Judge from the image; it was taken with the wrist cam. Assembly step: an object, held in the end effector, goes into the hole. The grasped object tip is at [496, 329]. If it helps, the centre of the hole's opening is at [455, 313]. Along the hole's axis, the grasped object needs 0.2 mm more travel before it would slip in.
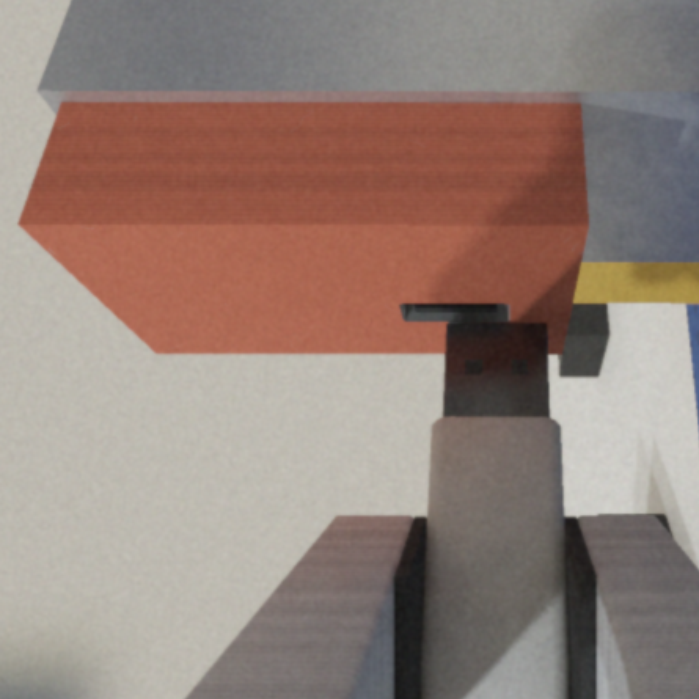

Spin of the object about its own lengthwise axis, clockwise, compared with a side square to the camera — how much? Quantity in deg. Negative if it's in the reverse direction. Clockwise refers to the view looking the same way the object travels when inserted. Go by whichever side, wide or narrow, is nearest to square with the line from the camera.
0
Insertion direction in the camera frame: [0.00, -0.88, 0.47]
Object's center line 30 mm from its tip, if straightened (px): [496, 600]
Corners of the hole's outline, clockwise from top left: [398, 303], [510, 303], [509, 322], [403, 322]
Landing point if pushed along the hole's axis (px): [496, 328]
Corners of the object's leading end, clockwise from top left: [445, 321], [547, 321], [545, 337], [448, 336]

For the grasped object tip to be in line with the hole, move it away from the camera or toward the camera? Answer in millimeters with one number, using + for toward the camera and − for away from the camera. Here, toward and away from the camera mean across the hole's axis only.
4.1

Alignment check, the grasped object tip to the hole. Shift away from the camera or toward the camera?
Toward

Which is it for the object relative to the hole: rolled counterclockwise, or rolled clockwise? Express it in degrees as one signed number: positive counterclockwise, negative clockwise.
0

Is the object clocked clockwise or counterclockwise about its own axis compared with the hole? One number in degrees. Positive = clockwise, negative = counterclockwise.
0

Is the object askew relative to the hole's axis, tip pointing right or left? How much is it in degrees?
0 degrees
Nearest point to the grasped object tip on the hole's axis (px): [455, 314]
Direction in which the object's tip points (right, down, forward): [0.01, -0.88, 0.47]

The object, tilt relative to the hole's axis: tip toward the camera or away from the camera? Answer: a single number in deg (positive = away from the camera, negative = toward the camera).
0
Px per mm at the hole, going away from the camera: 3.7

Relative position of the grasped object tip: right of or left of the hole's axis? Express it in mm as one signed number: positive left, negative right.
-4.9

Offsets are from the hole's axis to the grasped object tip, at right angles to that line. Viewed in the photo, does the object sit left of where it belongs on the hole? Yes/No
No
